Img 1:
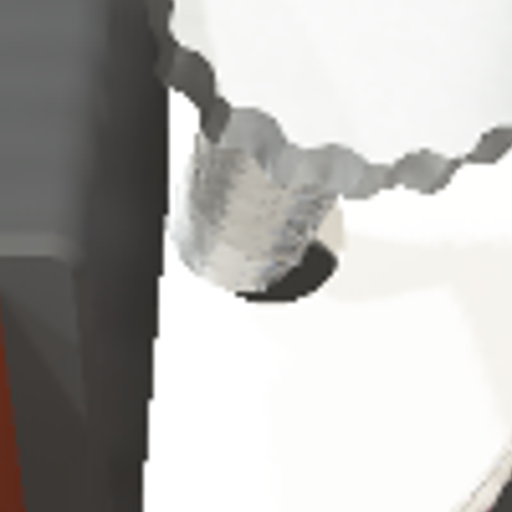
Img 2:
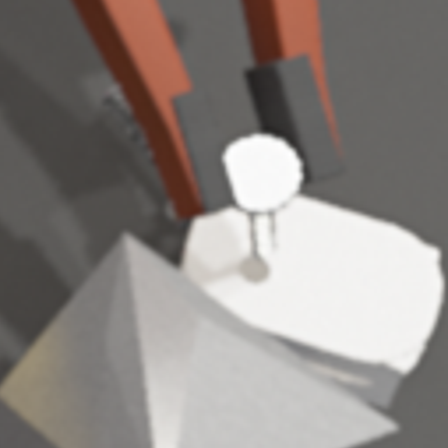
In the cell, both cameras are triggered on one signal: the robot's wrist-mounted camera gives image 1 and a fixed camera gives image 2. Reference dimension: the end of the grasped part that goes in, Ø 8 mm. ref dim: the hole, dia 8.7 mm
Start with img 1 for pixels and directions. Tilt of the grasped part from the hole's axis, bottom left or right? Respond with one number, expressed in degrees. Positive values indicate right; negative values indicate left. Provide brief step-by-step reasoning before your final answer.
Bottom at (236,225)
30 mm back along its center line: (330,39)
If it were straight, that would be at (206,37)
The difference has a component of 123.4 px right
At about 22.42 px/mm, that's 123.4 / 22.42 = 5.5 mm
Its tail end leans asin(5.5 / 30) = 11° that way, so its bottom points left
Answer: -11
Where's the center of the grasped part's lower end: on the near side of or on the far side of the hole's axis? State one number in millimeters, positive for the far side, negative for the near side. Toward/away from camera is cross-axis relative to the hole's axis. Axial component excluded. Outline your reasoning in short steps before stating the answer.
Img 1: bottom at (236,225), hole at (272,232)
Img 2: bottom at (262,244), hole at (255,270)
Let g be the gap along the axis, d the offset away from img 1's camera, and s the offset to the right in img 1
s ≈ -2.0 mm
In img 1 it looks 0.6 mm out along the axis: 0.28 g + 0.96 d + 0.02 s = 0.6
In img 2 it looks 6.8 mm out along the axis: 0.49 g - 0.58 d - 0.65 s = 6.8
Solving: g = 8.9 mm, d = -1.9 mm
Answer: -1.9
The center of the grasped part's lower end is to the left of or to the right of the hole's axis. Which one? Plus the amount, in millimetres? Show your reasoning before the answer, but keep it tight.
Bottom at (236,225), hole at (272,232)
Gap along the axis ≈ 9.0 mm
Pushed straight in, it lands at (243,268)
Its miss has a component of 33.5 px left
Scale that way ≈ 17.17 px/mm
Offset = 33.5 / 17.17 = 2.0 mm
Answer: left, 2.0 mm
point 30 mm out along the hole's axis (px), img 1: (252,59)
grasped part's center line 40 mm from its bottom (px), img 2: (259,176)
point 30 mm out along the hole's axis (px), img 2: (272,213)
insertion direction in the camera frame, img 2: [-0.05, 0.47, 0.88]
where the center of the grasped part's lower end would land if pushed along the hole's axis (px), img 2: (257,261)
